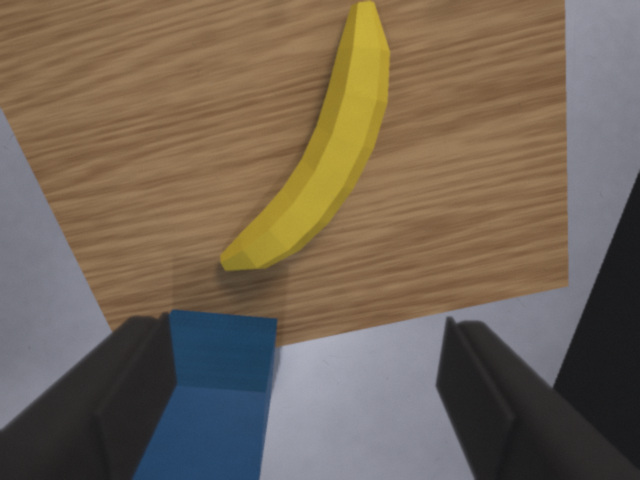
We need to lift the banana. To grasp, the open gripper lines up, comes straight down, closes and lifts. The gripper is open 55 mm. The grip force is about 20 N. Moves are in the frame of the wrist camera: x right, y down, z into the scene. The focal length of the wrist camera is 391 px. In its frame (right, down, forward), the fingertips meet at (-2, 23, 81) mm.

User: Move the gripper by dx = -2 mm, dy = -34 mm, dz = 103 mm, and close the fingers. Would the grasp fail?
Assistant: Yes.

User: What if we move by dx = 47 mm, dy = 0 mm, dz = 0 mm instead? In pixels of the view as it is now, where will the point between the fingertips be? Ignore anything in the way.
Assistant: (536, 350)

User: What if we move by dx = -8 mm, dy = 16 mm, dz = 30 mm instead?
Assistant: (283, 375)
